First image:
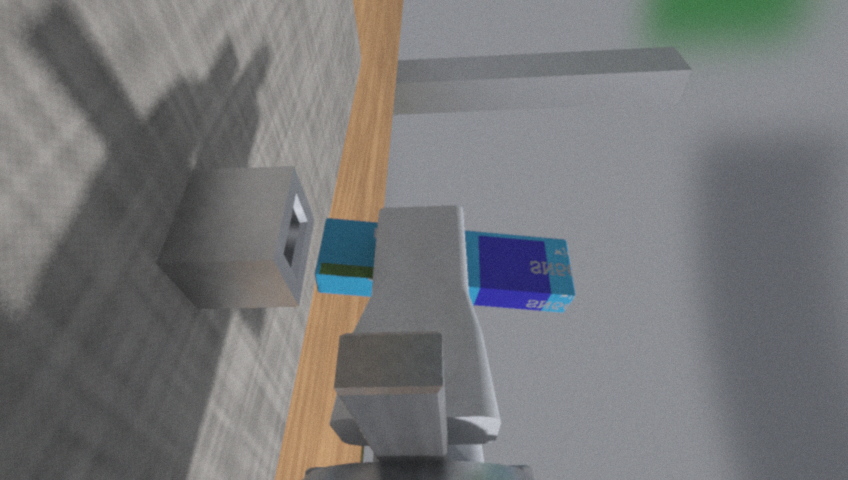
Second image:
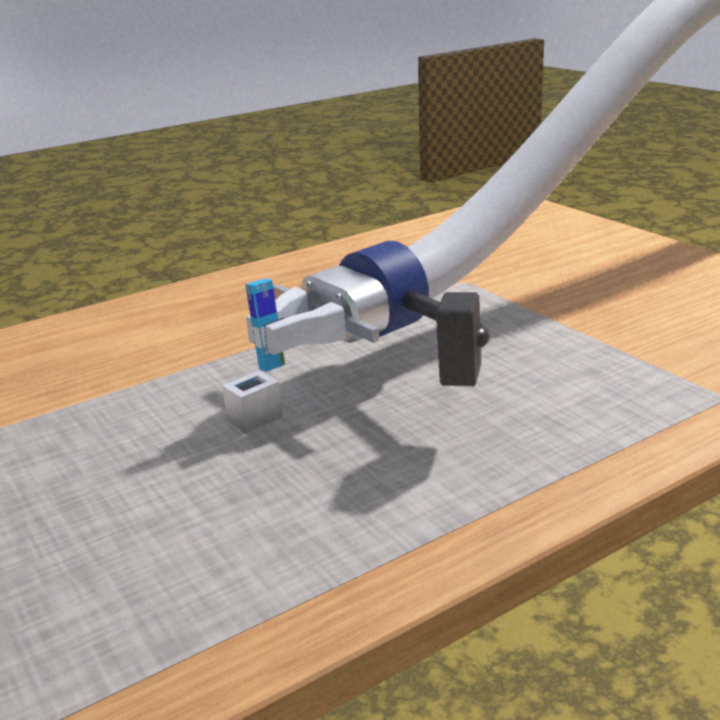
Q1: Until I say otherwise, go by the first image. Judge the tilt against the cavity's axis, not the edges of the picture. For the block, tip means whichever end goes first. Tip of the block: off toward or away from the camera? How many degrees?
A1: Toward, 6°
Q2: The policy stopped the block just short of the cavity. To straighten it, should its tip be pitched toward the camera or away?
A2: Its tip should be pitched away from the camera.
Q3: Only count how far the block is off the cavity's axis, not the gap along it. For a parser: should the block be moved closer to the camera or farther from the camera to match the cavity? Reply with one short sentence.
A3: It should be moved farther from the camera.
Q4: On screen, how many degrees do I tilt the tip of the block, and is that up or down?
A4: 7°, down
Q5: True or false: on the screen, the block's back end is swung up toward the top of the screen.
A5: False
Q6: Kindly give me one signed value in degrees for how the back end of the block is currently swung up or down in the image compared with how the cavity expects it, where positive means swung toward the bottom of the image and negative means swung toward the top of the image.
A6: +7°
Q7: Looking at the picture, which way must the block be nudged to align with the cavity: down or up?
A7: Up
